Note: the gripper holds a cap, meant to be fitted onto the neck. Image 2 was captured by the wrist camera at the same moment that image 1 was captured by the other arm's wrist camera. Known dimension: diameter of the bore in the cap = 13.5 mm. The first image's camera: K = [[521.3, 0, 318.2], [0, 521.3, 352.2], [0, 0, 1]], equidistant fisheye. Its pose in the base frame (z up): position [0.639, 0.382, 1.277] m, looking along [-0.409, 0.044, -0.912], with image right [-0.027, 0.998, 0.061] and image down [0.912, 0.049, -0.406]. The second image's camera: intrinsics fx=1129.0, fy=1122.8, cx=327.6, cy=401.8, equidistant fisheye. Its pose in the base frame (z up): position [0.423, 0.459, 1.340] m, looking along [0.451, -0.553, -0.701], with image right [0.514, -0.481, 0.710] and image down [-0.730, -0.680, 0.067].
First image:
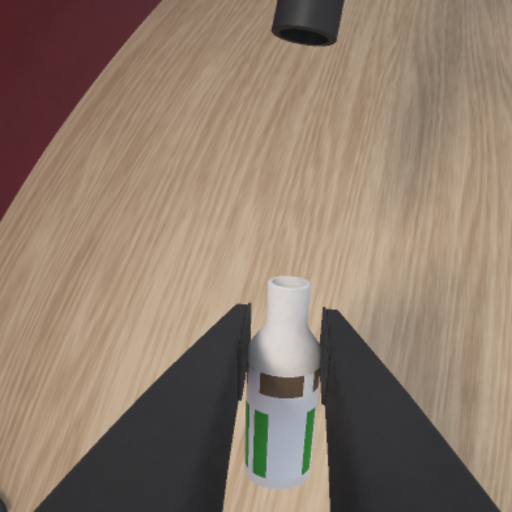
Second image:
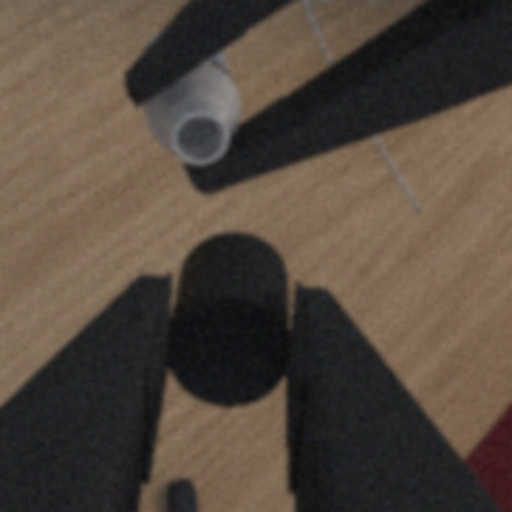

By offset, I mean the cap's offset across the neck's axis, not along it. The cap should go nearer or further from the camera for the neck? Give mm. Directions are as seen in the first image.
Nearer, 1 mm.
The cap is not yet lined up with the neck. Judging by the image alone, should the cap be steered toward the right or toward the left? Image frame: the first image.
Toward the right
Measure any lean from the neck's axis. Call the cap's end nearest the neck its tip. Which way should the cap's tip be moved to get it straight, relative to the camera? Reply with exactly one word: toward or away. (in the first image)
away
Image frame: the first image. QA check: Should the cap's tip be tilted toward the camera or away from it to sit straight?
The tip should be tilted 6° away from the camera.
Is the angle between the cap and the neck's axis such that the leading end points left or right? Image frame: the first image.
Left
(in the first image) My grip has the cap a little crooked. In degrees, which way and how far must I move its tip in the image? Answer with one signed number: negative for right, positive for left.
-5°
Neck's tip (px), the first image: (289, 282)
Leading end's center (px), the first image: (303, 36)
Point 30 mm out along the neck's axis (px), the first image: (297, 179)
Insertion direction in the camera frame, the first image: [-0.09, 0.91, 0.41]
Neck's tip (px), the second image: (200, 138)
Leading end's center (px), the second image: (234, 281)
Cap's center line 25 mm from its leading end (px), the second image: (228, 352)
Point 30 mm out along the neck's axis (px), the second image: (212, 185)
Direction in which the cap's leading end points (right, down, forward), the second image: [-0.04, -0.51, 0.86]
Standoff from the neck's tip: 70 mm
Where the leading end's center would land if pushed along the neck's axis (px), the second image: (200, 147)
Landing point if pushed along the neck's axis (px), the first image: (283, 280)
